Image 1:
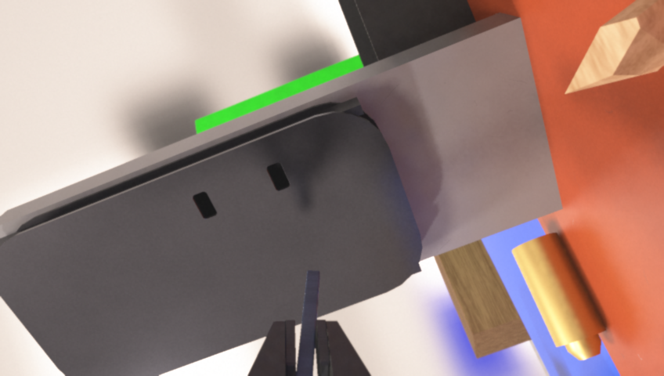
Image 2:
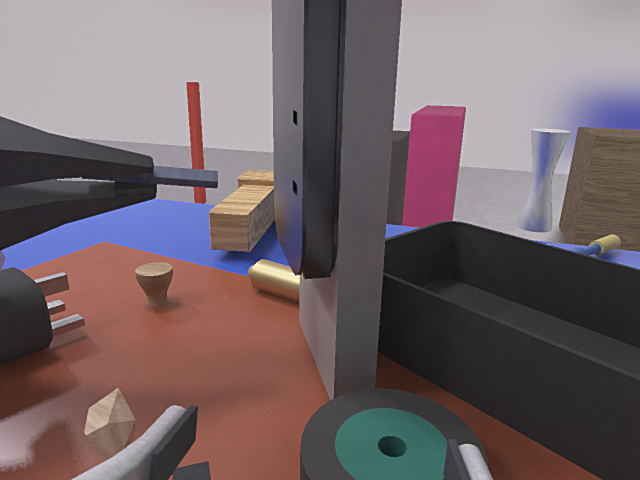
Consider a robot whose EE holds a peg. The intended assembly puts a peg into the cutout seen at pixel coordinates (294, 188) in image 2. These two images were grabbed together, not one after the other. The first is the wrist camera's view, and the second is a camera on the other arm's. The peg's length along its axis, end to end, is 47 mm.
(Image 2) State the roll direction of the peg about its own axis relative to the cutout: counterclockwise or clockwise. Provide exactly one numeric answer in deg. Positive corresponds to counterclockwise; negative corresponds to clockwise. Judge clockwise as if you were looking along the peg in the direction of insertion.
-24

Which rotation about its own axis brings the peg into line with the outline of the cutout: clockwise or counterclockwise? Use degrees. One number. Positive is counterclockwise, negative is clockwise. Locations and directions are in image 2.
24

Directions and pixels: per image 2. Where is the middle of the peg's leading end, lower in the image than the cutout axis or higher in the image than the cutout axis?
higher

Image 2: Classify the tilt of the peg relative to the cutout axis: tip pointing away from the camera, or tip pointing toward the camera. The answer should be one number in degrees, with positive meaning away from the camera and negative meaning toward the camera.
1

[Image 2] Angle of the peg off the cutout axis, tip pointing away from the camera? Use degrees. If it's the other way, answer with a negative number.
1

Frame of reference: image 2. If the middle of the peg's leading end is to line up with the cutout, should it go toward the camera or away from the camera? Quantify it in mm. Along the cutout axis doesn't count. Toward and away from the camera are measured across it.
toward, 21.9 mm

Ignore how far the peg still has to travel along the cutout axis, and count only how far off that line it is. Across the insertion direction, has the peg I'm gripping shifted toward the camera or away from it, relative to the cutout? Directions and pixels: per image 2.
It has shifted away from the camera.

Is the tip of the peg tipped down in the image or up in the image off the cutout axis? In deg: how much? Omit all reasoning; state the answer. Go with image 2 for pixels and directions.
down, 6 degrees

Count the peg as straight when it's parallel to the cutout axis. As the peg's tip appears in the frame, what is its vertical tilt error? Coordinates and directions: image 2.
Tip tilted down
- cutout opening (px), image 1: (278, 176)
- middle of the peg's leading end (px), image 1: (313, 282)
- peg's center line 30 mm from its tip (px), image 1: (305, 364)
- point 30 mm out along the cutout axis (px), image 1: (276, 222)
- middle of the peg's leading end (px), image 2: (217, 179)
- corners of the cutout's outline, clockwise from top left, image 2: (292, 179), (297, 184), (297, 197), (292, 191)
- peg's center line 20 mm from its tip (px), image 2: (162, 175)
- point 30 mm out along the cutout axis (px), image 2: (207, 191)
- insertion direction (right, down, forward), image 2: [0.97, -0.06, 0.23]
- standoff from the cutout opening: 25.8 mm
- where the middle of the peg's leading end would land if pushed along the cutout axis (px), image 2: (284, 177)
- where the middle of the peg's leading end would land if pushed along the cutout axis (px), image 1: (309, 236)

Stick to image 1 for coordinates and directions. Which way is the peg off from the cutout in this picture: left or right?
right

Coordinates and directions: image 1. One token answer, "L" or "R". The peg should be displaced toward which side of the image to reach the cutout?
L
